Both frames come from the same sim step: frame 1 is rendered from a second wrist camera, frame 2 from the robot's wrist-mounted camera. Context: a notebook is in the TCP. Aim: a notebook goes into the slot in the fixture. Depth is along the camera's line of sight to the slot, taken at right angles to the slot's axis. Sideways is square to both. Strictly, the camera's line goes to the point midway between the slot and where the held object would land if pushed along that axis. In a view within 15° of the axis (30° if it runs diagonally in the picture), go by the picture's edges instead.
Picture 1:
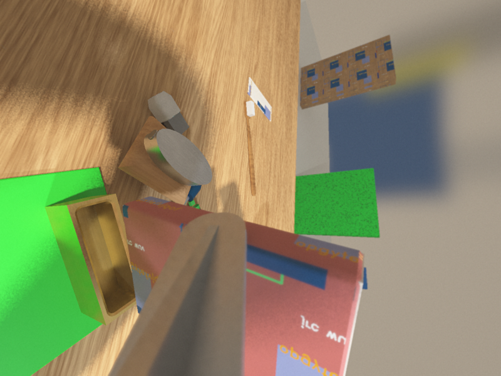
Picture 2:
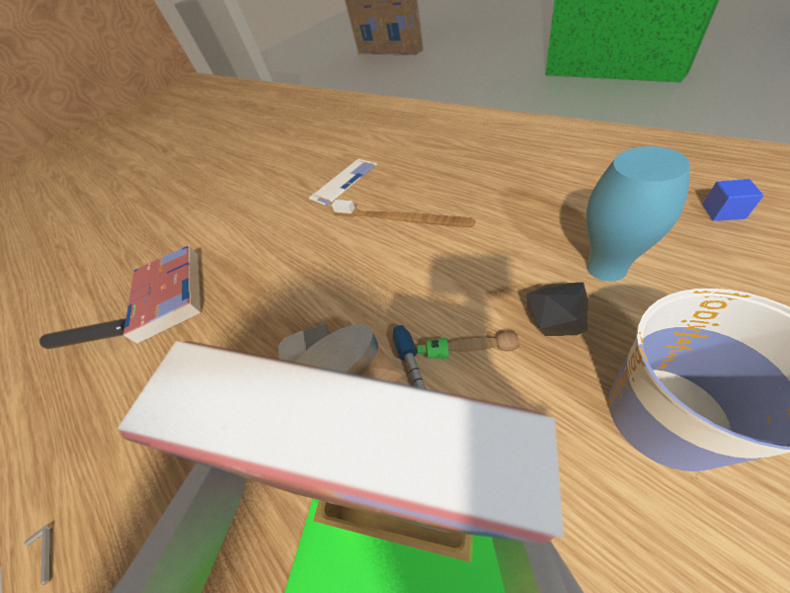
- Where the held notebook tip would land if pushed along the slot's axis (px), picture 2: (388, 497)
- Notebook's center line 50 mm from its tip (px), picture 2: (361, 468)
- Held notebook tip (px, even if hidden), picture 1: (144, 255)

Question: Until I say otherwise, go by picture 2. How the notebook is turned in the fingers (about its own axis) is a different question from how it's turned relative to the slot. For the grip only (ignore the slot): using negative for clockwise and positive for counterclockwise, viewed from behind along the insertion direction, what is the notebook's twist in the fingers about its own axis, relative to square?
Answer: -11.8°

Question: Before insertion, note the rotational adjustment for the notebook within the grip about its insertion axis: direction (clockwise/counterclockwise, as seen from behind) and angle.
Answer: Counterclockwise, 11.8°

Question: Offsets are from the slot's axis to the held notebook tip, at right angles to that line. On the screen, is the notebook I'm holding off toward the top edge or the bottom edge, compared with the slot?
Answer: top
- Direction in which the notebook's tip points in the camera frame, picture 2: [0.00, 0.58, 0.81]

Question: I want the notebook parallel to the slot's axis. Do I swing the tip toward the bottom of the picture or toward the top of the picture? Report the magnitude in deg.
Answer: Down, 3.4°
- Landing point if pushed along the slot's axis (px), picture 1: (116, 251)

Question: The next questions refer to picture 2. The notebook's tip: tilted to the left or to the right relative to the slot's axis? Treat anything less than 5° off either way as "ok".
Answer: Left
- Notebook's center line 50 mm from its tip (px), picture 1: (223, 293)
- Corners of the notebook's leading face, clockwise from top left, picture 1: (122, 204), (150, 196), (161, 295), (138, 312)
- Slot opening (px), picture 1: (111, 257)
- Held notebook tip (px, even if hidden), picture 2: (372, 488)
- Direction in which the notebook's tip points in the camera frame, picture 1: [-0.87, -0.15, 0.47]
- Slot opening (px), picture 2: (390, 507)
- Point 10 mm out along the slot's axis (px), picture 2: (385, 504)
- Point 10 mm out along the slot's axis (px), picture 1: (120, 258)

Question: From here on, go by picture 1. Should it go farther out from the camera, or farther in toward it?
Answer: Farther in toward the camera, 2 mm.

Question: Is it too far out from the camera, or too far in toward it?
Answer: Too far out from the camera, 2 mm.

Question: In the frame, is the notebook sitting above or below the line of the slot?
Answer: Above

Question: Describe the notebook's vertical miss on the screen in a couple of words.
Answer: Too far up
